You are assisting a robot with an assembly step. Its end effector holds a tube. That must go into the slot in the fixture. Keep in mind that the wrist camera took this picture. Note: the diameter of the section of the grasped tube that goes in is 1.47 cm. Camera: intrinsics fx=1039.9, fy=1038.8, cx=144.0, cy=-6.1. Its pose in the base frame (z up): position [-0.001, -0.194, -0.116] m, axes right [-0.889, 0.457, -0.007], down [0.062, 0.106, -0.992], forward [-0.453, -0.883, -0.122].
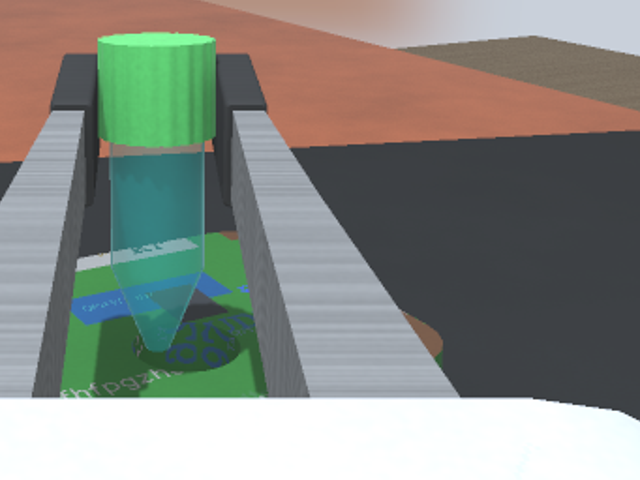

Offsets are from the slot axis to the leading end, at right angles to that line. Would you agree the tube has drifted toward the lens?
Yes
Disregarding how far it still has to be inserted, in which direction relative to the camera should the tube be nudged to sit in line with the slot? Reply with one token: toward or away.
away
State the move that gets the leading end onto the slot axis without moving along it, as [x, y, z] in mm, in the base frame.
[-7.0, -3.3, 0.0]
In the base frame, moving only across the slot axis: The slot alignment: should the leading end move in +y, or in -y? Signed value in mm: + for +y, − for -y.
-3.3
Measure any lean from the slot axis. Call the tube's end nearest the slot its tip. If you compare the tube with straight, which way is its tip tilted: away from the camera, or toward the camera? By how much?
Toward the camera, 3 degrees
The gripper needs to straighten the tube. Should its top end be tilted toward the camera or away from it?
toward
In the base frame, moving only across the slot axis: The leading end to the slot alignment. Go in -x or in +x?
-x
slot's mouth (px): [186, 346]
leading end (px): [157, 346]
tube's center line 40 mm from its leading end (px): [156, 96]
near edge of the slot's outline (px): [187, 372]
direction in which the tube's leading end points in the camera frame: [0.01, 1.00, 0.07]
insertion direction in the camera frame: [0.01, 0.99, 0.12]
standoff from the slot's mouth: 2.8 mm
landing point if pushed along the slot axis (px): [158, 363]
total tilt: 3°
